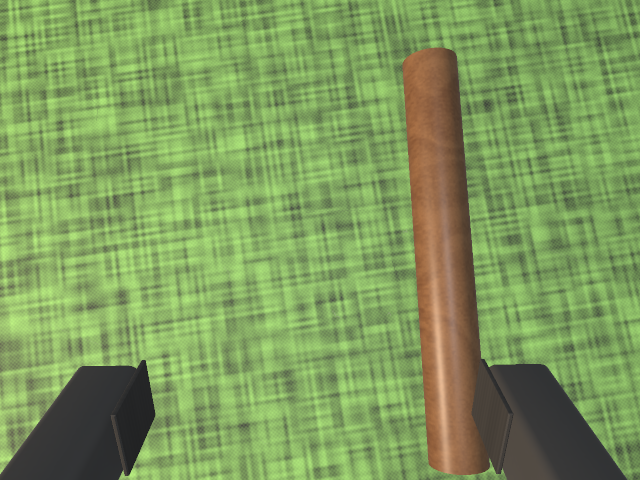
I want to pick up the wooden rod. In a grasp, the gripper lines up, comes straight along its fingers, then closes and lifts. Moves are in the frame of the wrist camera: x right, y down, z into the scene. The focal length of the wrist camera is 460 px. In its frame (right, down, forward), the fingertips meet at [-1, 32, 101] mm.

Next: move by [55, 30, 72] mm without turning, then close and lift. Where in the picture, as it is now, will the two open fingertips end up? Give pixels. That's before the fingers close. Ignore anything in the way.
[366, 406] and [555, 405]

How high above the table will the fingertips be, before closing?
17 mm

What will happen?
It's held firmly, and lifts cleanly.

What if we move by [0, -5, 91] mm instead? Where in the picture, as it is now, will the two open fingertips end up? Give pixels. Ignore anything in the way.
[230, 305] and [400, 304]

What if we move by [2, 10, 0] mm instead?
[159, 434] and [483, 432]

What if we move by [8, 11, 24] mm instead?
[213, 401] and [475, 400]

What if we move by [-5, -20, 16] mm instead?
[155, 289] and [435, 288]
